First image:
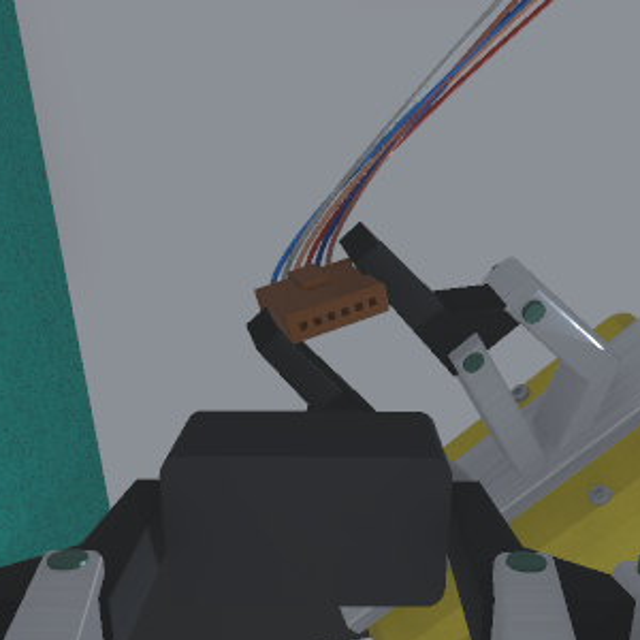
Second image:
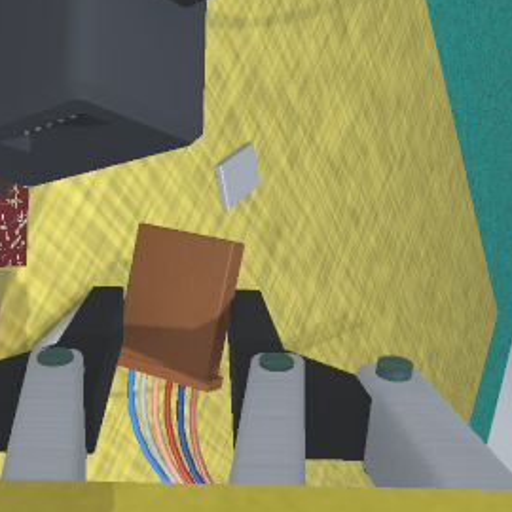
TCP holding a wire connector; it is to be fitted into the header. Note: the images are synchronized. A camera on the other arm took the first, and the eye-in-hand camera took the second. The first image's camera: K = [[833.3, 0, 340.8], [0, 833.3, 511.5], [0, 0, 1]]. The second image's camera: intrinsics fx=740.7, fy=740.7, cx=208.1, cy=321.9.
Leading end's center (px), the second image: (191, 232)
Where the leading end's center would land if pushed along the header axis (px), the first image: (338, 322)
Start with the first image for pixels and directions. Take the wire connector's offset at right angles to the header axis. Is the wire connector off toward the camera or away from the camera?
toward the camera
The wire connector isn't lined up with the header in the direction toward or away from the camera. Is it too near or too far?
Too near
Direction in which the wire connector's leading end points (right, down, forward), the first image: [0.26, 0.42, -0.87]
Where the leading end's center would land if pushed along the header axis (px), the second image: (192, 186)
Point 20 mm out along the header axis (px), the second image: (46, 281)
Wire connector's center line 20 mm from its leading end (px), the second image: (168, 349)
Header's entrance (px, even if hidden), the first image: (349, 498)
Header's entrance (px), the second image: (53, 133)
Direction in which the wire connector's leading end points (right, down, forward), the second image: [0.20, -0.97, -0.12]
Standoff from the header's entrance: 7.9 mm
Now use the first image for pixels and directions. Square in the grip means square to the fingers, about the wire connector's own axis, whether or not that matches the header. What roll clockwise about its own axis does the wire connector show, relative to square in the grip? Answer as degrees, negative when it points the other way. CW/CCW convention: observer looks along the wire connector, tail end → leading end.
-26
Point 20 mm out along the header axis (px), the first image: (348, 460)
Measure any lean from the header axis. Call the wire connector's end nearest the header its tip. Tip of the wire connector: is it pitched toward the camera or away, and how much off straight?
Away, 3°
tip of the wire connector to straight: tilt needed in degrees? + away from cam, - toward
-3°
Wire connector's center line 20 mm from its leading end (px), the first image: (310, 291)
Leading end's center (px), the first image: (338, 314)
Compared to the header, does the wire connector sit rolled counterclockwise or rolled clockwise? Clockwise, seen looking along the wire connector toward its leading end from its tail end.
Clockwise
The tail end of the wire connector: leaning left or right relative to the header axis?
Left
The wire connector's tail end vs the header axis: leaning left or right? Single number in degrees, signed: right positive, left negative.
-15
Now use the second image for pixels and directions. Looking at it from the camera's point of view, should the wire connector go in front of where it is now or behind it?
front
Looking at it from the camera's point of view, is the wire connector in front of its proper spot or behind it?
behind
